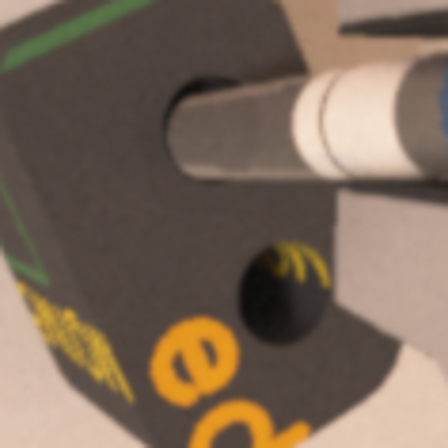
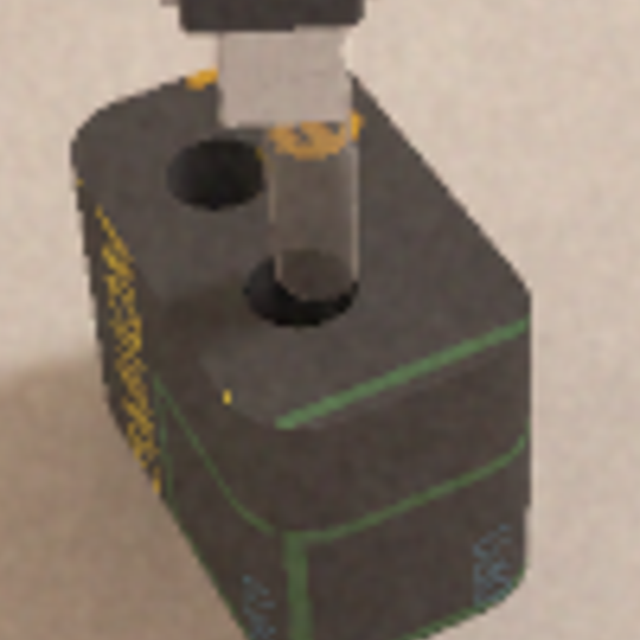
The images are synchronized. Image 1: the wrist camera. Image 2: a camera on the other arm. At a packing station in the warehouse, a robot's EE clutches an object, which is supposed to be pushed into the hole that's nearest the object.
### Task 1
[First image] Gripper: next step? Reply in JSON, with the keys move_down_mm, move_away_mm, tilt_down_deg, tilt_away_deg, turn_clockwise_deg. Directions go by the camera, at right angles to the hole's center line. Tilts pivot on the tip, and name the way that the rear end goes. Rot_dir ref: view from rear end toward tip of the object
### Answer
{"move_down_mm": -0.9, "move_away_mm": 1.9, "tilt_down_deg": 3, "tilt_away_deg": 0, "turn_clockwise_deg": 0}
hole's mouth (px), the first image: (213, 129)
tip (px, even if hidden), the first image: (202, 136)
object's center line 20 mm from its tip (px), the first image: (281, 129)
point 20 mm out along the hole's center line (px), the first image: (292, 130)
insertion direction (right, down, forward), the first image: [-0.30, 0.01, 0.95]
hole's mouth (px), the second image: (301, 287)
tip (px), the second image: (317, 273)
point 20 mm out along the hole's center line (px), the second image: (291, 154)
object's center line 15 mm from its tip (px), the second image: (311, 177)
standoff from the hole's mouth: 0.0013 m
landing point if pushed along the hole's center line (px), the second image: (318, 281)
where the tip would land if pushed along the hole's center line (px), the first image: (198, 136)
